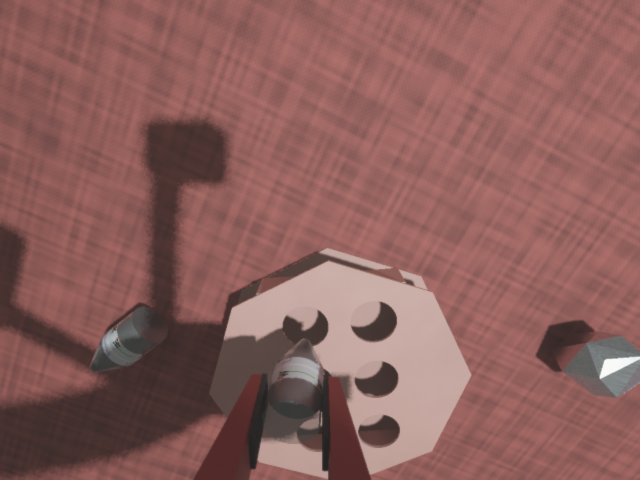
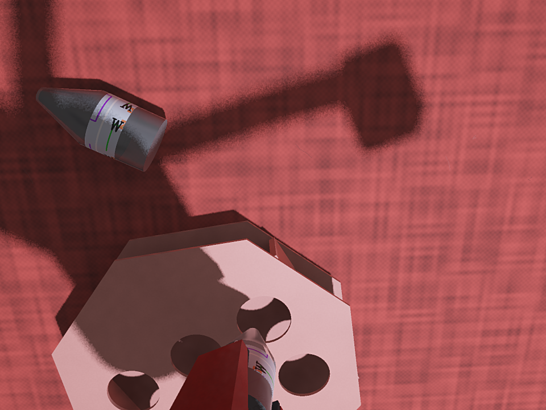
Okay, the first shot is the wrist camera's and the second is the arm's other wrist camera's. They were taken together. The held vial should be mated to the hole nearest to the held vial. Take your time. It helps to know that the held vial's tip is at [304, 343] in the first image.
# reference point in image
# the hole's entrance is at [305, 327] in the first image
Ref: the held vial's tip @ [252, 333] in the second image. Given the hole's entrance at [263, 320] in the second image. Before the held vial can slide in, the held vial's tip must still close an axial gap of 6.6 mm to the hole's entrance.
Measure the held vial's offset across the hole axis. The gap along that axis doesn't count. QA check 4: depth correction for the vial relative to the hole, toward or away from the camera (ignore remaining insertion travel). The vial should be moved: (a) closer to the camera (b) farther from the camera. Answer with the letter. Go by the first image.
a
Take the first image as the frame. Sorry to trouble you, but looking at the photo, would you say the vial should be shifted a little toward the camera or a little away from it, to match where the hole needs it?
toward
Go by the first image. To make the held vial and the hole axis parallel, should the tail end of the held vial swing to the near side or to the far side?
near side
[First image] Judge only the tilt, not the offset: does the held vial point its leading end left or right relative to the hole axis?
right
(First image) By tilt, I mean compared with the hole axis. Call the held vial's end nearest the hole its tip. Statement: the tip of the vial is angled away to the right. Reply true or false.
true
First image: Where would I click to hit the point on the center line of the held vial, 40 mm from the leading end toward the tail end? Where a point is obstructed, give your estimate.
[294, 404]
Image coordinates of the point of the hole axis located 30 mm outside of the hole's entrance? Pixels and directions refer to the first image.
[302, 361]
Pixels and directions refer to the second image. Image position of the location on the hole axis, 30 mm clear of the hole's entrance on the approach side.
[265, 363]
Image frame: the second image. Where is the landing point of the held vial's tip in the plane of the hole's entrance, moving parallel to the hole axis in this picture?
[252, 325]
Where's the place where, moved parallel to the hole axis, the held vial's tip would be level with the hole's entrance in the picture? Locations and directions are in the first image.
[305, 336]
